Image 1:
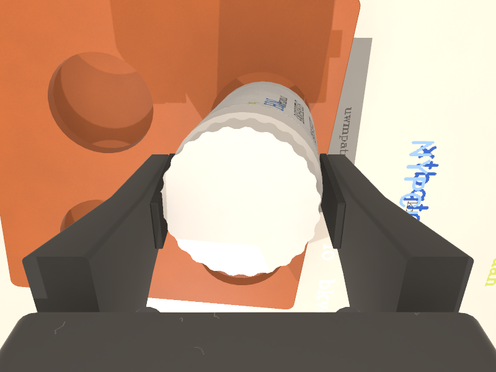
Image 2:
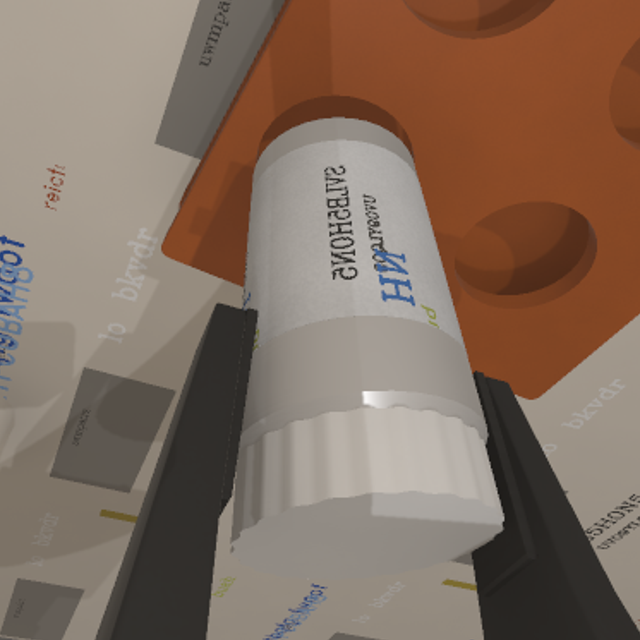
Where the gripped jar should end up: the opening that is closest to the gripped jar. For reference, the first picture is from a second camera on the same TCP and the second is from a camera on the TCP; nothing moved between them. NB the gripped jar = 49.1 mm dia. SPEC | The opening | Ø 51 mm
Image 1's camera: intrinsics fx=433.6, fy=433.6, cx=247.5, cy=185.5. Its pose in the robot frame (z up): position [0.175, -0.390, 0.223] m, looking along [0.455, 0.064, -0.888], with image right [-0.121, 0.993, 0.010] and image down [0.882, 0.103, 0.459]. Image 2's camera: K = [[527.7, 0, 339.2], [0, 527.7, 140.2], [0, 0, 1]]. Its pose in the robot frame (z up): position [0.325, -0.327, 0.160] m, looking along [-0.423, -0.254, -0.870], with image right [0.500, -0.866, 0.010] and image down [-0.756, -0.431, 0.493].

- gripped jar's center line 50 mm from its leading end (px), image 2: (348, 324)
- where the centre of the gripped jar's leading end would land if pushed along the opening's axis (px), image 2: (334, 162)
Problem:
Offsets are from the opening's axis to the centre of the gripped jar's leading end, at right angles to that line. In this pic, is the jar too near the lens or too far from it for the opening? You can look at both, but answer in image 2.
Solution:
Too near
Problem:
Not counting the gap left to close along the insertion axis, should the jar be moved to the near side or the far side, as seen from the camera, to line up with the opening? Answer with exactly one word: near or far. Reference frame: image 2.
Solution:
far
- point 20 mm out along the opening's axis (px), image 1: (262, 137)
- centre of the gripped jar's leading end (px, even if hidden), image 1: (263, 132)
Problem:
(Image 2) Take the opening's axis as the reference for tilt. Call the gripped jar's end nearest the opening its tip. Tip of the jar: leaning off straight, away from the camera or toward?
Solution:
Toward
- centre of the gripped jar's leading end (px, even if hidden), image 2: (334, 178)
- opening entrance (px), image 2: (335, 167)
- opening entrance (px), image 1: (260, 123)
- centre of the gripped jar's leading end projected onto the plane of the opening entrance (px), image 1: (262, 126)
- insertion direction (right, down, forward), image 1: [-0.01, -0.46, 0.89]
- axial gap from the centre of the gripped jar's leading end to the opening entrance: 9.3 mm
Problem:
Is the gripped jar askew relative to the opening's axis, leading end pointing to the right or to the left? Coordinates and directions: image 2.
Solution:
left
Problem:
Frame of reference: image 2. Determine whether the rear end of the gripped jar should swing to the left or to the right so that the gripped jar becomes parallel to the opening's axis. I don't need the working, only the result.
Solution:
left
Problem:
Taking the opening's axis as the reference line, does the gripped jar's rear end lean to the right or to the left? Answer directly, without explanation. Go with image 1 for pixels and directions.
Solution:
left
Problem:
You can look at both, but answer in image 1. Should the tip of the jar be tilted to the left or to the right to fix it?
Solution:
The tip should be tilted to the left.
